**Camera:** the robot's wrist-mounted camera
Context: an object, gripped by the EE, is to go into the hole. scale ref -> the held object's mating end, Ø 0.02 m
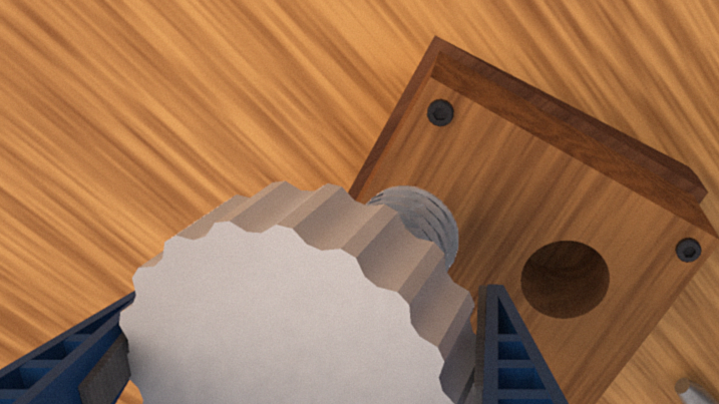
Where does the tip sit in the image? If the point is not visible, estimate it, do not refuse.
[411, 231]

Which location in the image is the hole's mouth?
[565, 280]

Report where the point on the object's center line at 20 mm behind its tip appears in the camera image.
[370, 281]

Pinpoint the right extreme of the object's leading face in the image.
[457, 236]

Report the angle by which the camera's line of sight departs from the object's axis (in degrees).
32

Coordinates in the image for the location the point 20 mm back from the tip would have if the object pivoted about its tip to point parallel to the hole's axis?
[398, 283]

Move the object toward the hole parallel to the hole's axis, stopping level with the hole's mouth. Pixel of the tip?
[423, 182]

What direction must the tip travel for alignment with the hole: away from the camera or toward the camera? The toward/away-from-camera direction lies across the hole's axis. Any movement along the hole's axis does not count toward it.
away

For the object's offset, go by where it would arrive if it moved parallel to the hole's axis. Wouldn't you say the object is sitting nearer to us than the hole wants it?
Yes

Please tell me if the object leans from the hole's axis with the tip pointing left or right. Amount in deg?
14° right

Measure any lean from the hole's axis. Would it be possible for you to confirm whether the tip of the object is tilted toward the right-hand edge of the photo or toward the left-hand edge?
It is tilted toward the right-hand edge.

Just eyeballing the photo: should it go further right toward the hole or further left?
It should go further right.

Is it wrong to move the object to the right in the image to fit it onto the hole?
No

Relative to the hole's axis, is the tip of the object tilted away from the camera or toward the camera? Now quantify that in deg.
0°
